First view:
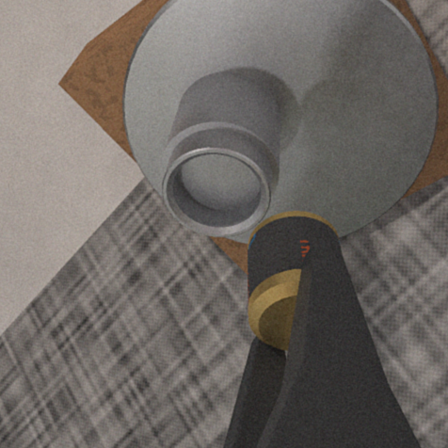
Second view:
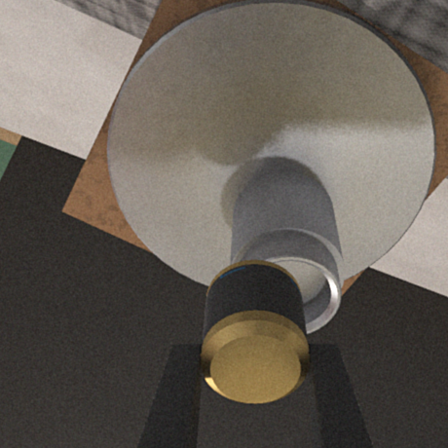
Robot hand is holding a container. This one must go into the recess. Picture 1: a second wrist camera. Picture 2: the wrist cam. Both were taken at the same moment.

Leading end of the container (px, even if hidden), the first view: (293, 241)
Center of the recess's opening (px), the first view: (216, 195)
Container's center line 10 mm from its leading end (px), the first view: (296, 270)
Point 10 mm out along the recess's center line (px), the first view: (212, 218)
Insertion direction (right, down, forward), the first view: [0.00, -0.61, 0.79]
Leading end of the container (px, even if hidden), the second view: (254, 295)
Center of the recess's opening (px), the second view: (288, 299)
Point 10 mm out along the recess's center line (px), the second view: (290, 323)
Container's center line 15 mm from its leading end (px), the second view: (254, 335)
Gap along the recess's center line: 20.5 mm
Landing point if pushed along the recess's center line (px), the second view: (254, 244)
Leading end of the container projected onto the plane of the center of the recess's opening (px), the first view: (293, 192)
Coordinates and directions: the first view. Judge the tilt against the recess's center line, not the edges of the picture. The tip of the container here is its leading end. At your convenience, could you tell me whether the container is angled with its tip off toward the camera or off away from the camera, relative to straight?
Toward
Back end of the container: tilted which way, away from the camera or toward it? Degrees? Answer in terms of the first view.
Away from the camera, 2°
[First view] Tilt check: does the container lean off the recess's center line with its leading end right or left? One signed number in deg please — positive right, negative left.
-4
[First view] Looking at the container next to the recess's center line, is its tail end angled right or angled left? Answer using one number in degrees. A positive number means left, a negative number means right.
-4
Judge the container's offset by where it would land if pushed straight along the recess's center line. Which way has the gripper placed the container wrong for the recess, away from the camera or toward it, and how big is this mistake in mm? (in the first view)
Toward the camera, 3.3 mm.
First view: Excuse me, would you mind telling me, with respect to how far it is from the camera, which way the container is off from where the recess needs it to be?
Too near the camera
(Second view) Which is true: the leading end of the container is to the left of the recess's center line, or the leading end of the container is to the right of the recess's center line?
Left
